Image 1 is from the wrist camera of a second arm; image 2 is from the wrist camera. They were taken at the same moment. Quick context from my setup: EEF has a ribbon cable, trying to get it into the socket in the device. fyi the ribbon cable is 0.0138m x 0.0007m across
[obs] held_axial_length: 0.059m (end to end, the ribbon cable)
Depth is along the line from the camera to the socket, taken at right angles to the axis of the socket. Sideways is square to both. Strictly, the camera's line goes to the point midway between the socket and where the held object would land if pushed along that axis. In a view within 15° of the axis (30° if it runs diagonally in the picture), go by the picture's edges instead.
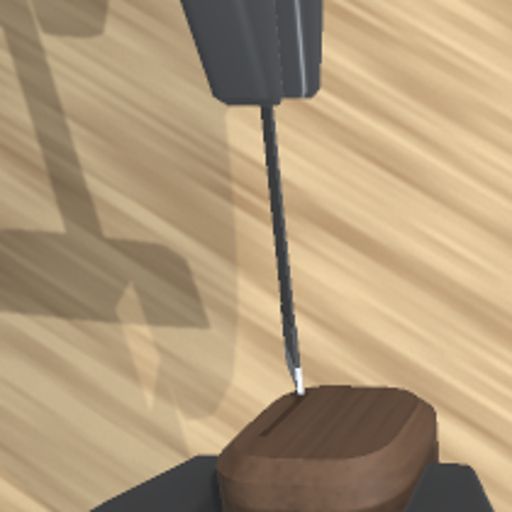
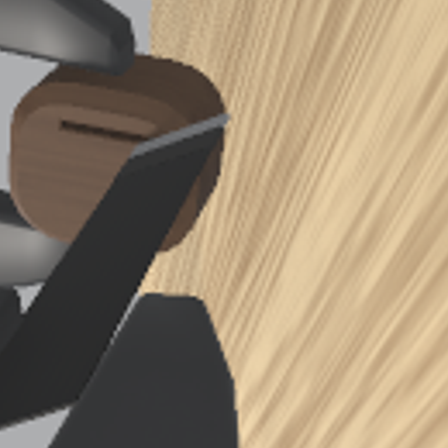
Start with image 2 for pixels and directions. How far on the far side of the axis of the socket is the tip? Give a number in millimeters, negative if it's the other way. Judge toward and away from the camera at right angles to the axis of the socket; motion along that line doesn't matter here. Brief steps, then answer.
Image 2: tip at (183, 131), socket at (112, 134)
Image 1: tip at (294, 378), socket at (285, 411)
Let g be the gap along the axis, d the offset away from image 2's camera, and s the offset to the right in image 2
s ≈ 7.2 mm
In image 2 it looks -6.0 mm out along the axis: 0.54 g + 0.84 d - 0.04 s = -6.0
In image 1 it looks 4.9 mm out along the axis: 0.91 g - 0.34 d + 0.23 s = 4.9
Solving: g = 0.8 mm, d = -7.3 mm
So: -7.3

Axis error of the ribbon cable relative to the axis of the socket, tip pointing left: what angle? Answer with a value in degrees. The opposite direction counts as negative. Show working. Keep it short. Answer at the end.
Tip at (183, 131)
50 mm back along its center line: (43, 361)
If it were straight, that would be at (23, 357)
The difference has a component of 18.6 px right
At about 10.9 px/mm, that's 18.6 / 10.9 = 1.7 mm
Its tail end leans asin(1.7 / 50) = 2° that way, so its tip points left
So: 2

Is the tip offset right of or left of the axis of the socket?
Right

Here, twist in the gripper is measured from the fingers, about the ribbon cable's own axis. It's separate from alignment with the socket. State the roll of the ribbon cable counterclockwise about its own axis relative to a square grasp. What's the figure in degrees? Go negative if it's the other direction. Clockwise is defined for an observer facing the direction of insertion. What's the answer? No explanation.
22

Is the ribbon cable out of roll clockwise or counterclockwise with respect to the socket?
Counterclockwise
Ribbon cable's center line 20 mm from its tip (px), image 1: (281, 250)
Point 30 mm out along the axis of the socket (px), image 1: (257, 201)
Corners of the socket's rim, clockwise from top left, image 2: (61, 121), (163, 140), (163, 147), (61, 128)
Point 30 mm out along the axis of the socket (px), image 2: (15, 248)
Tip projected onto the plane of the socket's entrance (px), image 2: (185, 128)
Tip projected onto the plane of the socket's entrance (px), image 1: (295, 383)

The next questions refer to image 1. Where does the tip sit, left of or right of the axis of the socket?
Right
